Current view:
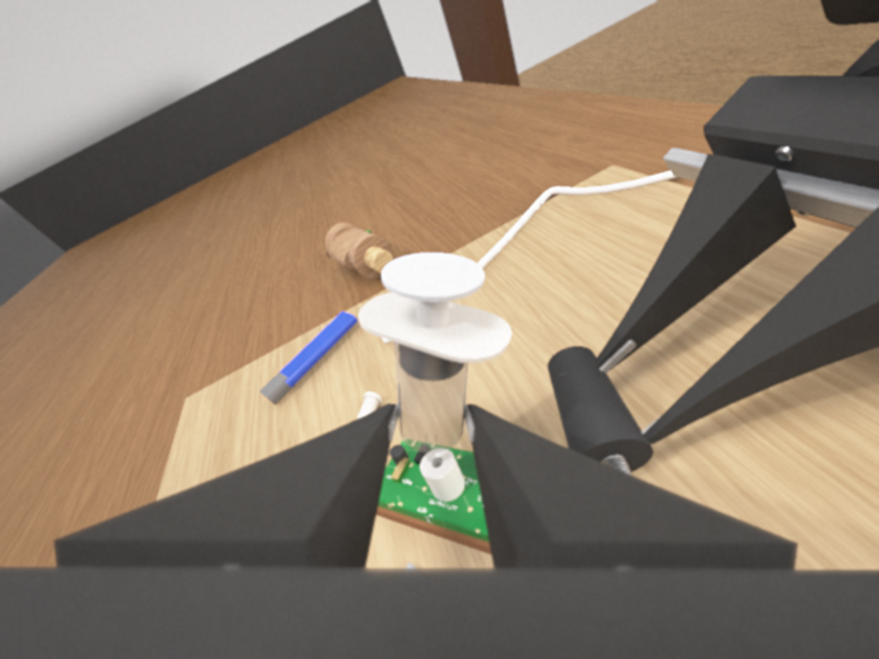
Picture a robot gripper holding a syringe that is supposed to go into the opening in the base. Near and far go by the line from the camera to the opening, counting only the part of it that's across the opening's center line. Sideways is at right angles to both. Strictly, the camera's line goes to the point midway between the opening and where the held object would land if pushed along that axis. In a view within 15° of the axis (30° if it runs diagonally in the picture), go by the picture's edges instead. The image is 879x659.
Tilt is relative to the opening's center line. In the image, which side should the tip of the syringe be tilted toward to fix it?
Right

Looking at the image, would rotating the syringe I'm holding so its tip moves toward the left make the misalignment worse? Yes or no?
Yes

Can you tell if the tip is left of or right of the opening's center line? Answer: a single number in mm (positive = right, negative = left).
-1.3
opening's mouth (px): [436, 462]
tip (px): [431, 458]
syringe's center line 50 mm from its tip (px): [432, 350]
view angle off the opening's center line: 40°
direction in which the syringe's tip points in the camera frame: [-0.02, 0.84, 0.54]
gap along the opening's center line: 3.6 mm
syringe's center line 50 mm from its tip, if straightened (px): [380, 358]
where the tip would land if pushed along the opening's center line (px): [433, 464]
